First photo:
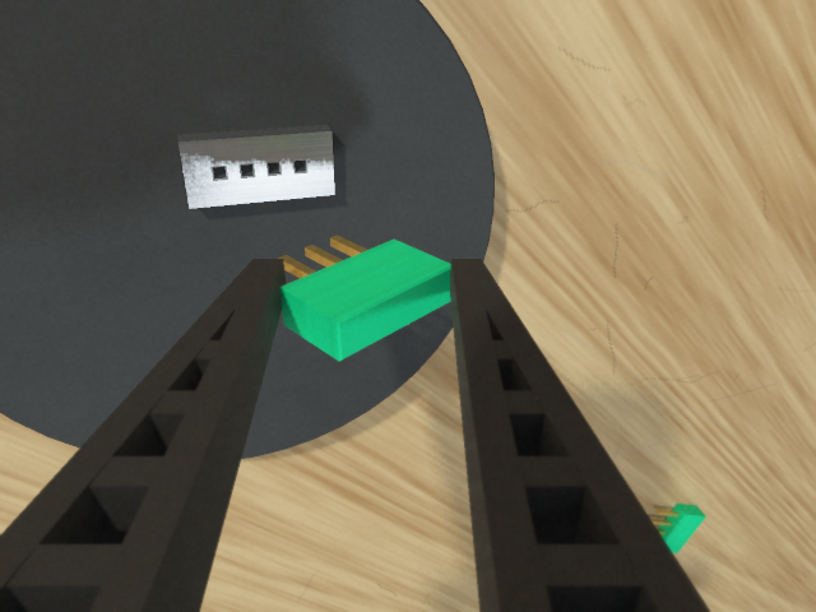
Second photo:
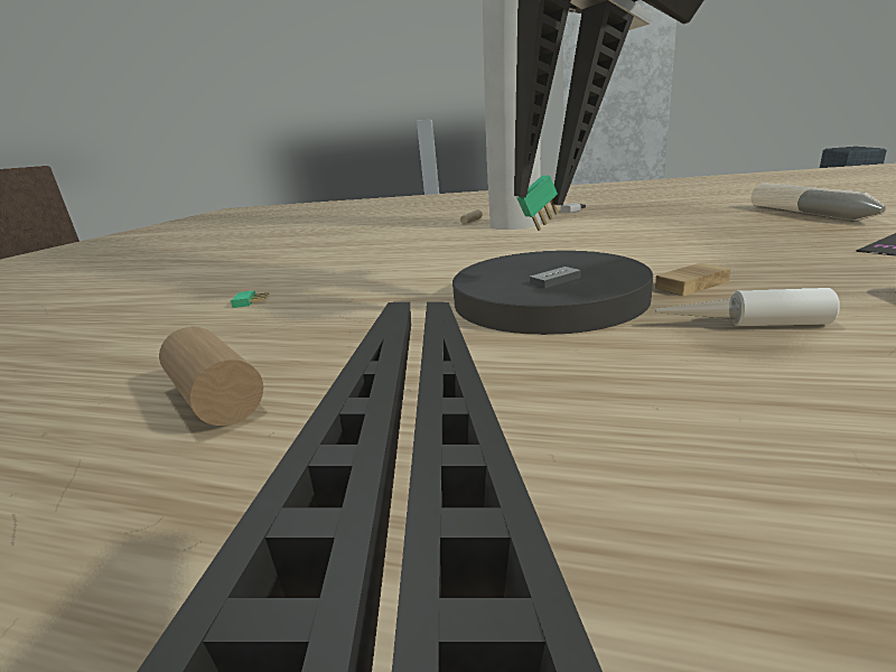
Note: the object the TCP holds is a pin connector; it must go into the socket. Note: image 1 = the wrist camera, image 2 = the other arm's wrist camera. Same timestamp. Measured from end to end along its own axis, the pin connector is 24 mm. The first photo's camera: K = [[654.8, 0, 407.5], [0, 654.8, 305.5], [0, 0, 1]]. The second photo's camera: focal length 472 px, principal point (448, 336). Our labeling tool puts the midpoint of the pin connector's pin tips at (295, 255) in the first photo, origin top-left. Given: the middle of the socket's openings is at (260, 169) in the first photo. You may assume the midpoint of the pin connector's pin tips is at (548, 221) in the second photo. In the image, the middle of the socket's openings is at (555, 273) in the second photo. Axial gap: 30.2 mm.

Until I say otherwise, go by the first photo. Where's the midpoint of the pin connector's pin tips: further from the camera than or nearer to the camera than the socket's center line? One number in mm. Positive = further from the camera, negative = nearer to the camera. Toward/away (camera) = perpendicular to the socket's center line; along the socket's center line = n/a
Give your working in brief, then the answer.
The first photo: leading end at (295, 255), socket at (260, 169)
The second photo: leading end at (548, 221), socket at (555, 273)
Let g be the gap along the axis, d the offset away from the first photo's camera, and s the offset to the right in the first photo
s ≈ 0.9 mm
In the first photo it looks 14.0 mm out along the axis: 0.34 g + 0.94 d - 0.01 s = 14.0
In the second photo it looks 29.5 mm out along the axis: 0.96 g + 0.15 d - 0.22 s = 29.5
Solving: g = 30.3 mm, d = 3.9 mm
Answer: 3.9
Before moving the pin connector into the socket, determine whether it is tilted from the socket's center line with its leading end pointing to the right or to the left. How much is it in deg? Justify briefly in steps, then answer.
Leading end at (295, 255)
20 mm back along its center line: (382, 301)
If it were straight, that would be at (319, 321)
The difference has a component of 67.2 px to the right
At about 7.4 px/mm, that's 67.2 / 7.4 = 9.1 mm
Its tail end leans asin(9.1 / 20) = 27° that way, so its leading end points to the left
Answer: Left, 27°
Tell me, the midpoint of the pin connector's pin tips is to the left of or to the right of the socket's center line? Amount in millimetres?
Right, 0.9 mm
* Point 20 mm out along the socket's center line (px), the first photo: (274, 209)
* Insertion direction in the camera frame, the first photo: [-0.29, -0.50, 0.81]
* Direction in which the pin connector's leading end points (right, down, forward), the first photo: [-0.70, -0.37, 0.61]
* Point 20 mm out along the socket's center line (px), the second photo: (555, 239)
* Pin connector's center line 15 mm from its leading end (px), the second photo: (538, 199)
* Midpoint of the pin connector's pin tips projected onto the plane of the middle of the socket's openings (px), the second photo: (548, 272)
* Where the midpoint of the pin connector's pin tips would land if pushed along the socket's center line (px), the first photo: (272, 187)
